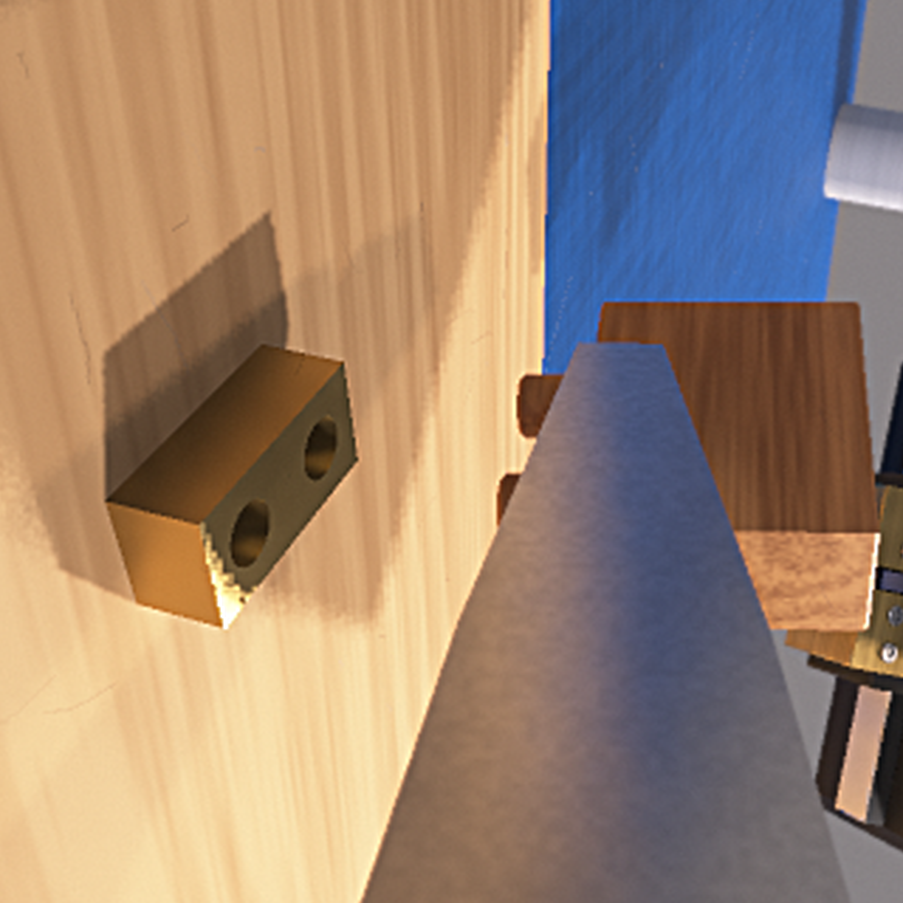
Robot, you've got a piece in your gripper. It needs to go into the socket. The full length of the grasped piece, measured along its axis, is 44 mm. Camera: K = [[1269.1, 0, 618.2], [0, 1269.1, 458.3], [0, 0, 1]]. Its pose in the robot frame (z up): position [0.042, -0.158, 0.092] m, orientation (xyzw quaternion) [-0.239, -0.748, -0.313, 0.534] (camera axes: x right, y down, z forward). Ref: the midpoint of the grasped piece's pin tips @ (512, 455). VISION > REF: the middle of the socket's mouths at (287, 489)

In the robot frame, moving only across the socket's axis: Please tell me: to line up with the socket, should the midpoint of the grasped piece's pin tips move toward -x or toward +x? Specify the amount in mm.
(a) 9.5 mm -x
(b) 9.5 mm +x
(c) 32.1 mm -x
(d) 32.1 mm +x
b
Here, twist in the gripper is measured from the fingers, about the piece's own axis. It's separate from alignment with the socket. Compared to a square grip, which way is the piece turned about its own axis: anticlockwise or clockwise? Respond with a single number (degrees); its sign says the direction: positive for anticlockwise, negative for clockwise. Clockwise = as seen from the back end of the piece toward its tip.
7
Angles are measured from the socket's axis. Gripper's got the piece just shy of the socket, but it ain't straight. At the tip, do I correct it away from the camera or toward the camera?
Away
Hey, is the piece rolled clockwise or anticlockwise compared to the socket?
Anticlockwise
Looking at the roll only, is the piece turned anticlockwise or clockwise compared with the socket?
Anticlockwise
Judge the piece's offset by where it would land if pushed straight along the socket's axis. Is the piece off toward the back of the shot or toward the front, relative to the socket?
Toward the back
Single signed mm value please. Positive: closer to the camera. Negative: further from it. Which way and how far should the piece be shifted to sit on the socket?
1.6
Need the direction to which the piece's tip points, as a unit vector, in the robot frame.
[0.24, 0.04, -0.97]
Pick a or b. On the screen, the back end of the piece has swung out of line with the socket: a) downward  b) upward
b
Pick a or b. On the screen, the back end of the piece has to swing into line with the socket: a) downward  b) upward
a
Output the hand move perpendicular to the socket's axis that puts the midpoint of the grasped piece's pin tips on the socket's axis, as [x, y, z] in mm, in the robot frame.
[9.5, 5.7, 0.0]
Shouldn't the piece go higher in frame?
No
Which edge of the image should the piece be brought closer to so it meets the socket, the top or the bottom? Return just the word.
bottom
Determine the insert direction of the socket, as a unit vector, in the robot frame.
[0.00, 0.00, -1.00]
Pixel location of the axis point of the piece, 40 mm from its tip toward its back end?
(831, 457)
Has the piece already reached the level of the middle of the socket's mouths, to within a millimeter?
No
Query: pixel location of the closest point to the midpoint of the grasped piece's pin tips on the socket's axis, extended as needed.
(488, 538)
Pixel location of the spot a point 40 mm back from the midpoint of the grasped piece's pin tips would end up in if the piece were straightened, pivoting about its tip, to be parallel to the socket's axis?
(823, 526)
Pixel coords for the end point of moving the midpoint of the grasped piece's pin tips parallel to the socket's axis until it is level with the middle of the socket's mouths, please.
(313, 409)
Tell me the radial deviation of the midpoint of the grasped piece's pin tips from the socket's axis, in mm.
11.1 mm
